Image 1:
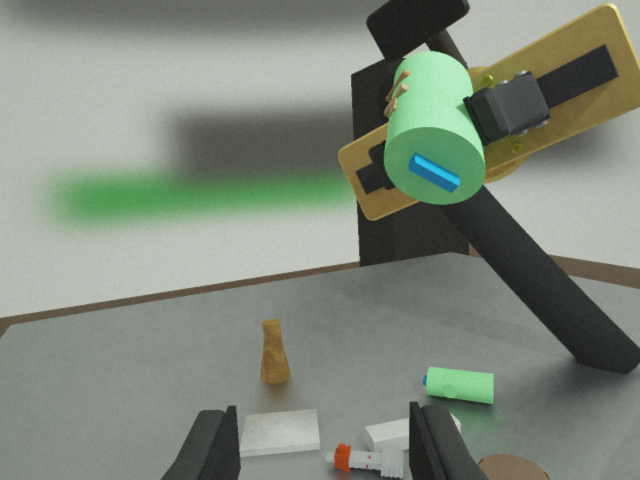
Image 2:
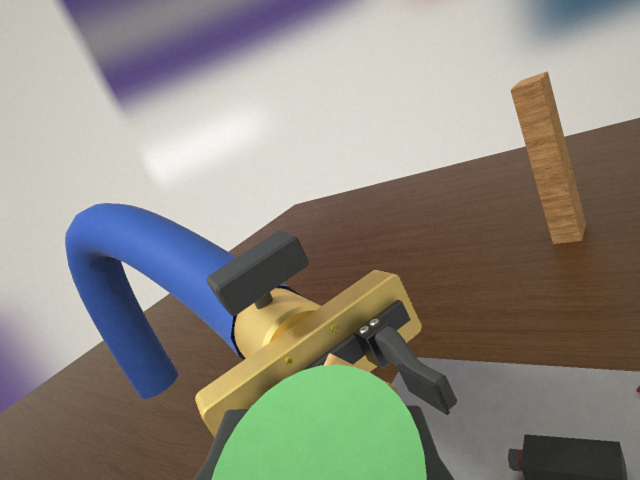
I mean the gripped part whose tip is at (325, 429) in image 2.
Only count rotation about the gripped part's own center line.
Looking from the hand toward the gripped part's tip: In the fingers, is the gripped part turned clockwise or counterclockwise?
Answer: clockwise

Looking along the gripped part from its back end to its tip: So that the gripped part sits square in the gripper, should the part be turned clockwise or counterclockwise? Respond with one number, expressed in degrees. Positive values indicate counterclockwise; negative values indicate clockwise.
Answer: 28

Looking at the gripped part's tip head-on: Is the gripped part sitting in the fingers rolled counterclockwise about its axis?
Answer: yes

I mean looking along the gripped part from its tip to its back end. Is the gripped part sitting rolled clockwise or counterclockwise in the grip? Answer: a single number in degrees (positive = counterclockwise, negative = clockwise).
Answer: 28
